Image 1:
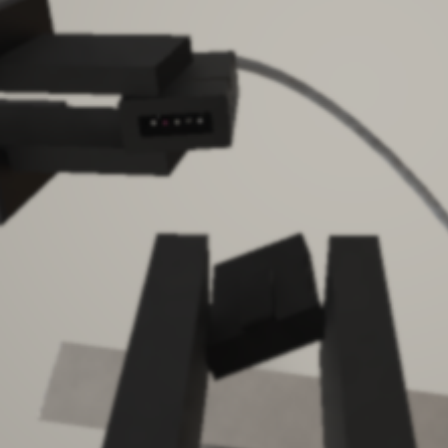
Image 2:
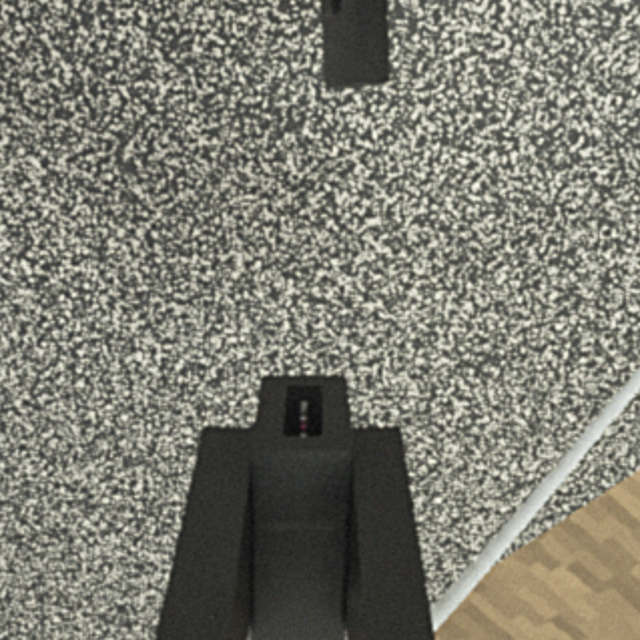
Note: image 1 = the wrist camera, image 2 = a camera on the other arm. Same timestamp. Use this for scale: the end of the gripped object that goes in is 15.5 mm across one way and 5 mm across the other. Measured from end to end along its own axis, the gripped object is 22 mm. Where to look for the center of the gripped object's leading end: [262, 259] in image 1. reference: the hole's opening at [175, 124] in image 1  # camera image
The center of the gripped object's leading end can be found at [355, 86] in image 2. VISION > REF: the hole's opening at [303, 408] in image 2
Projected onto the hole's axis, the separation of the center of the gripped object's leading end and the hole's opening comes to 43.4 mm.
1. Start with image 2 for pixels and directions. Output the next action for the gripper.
Tilt the gripped object's back end 5° right and 3° toward the camera, pivoting on its leading end. Turn it 17° clockwise, as seen from its back end. Move the gripped object 5.8 mm left and 19.3 mm toward the camera. Then slide it straight in.

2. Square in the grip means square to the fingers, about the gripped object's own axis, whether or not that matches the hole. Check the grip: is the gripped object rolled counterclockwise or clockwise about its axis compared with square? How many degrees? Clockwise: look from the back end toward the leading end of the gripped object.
counterclockwise, 22°
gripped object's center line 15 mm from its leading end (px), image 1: [265, 312]
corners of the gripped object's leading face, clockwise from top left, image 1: [212, 264], [301, 230], [311, 255], [223, 289]
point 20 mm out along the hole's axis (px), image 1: [161, 167]
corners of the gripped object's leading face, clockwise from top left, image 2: [324, 89], [358, 83], [391, 82], [353, 89]
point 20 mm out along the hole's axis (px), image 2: [307, 268]
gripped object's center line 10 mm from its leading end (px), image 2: [352, 15]
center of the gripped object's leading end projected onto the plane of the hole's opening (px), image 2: [344, 357]
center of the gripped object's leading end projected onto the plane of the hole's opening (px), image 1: [266, 145]
